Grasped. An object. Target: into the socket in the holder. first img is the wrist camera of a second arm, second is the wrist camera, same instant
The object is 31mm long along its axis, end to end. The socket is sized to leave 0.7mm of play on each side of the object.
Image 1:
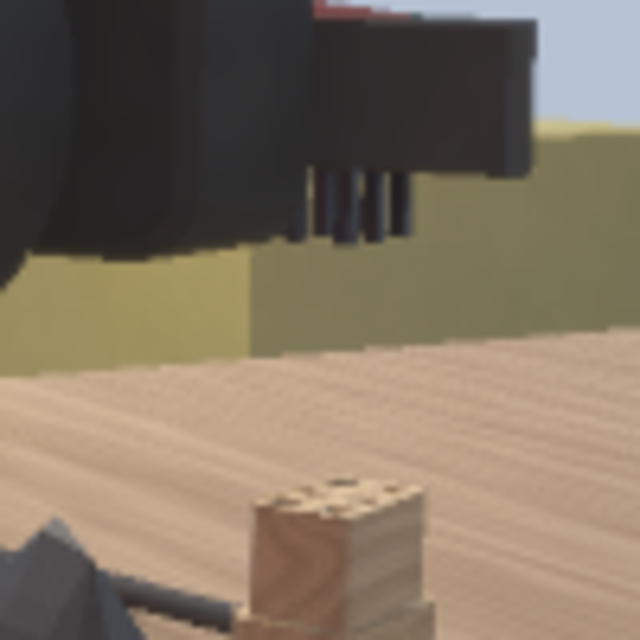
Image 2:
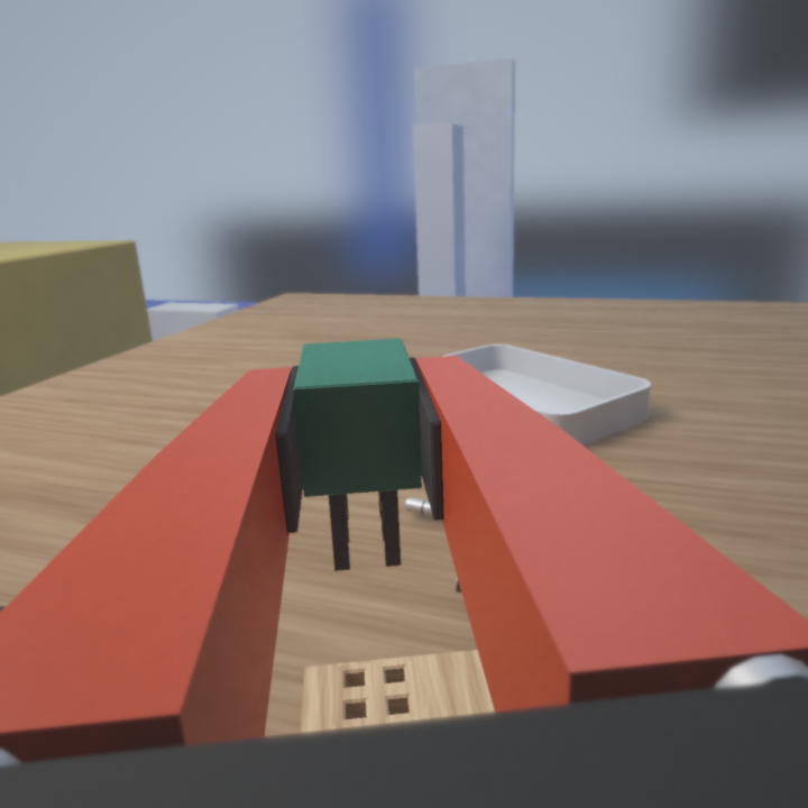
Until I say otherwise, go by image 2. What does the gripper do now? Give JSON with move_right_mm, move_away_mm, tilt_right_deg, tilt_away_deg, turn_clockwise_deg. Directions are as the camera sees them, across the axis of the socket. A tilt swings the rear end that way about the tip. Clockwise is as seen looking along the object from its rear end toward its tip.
{"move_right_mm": -0.1, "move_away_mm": 0.0, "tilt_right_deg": 0, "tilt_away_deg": 0, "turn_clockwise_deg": 0}
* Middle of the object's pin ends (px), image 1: (347, 239)
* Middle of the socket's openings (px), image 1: (339, 495)
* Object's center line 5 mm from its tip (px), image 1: (349, 203)
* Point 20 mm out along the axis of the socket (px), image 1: (343, 353)
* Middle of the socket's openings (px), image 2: (377, 706)
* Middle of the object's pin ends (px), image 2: (365, 537)
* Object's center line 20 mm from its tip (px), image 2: (358, 427)
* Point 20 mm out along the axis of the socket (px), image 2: (370, 617)
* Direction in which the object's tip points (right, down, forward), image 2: [0.04, 0.94, 0.33]
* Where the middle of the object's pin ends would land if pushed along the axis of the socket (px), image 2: (377, 706)
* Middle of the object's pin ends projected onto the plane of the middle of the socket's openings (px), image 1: (340, 495)
